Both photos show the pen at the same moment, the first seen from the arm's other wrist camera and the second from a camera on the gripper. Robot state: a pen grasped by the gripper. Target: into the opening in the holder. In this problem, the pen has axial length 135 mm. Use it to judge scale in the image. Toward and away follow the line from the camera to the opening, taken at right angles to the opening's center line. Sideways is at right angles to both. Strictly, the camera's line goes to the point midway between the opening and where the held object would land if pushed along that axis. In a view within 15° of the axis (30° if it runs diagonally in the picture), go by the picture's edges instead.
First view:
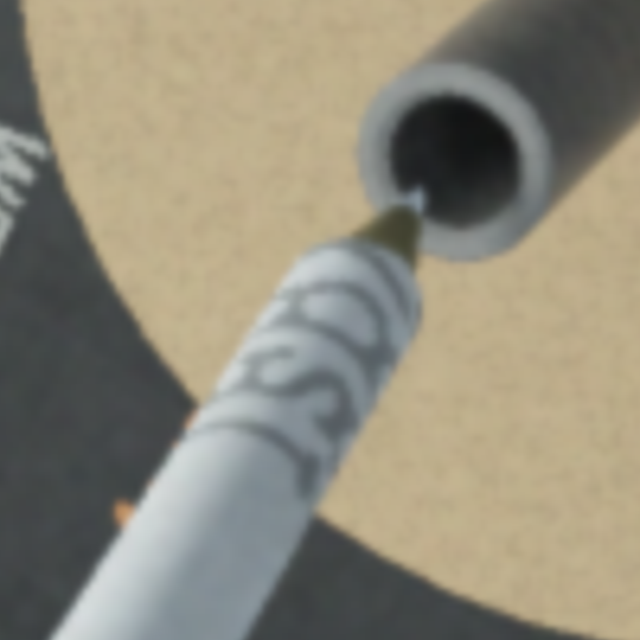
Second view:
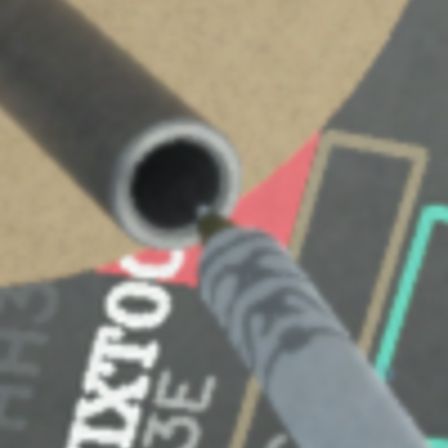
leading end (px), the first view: [417, 196]
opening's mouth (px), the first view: [450, 166]
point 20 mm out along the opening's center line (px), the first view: [305, 301]
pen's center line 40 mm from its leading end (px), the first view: [206, 546]
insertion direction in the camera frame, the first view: [0.53, -0.50, 0.69]
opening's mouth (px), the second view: [178, 187]
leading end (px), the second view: [200, 209]
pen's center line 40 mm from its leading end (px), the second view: [338, 409]
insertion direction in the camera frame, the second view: [-0.52, -0.46, 0.72]
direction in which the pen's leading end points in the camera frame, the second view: [-0.40, -0.47, 0.79]
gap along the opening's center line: 4.9 mm
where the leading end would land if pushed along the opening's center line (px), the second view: [178, 189]
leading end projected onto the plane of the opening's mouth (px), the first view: [451, 164]
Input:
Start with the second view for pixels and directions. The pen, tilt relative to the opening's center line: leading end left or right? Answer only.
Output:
right
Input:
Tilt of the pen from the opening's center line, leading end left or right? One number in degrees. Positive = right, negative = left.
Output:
8.2
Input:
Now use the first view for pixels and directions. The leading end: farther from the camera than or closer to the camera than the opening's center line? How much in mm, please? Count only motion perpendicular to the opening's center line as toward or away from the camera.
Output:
closer, 0.1 mm
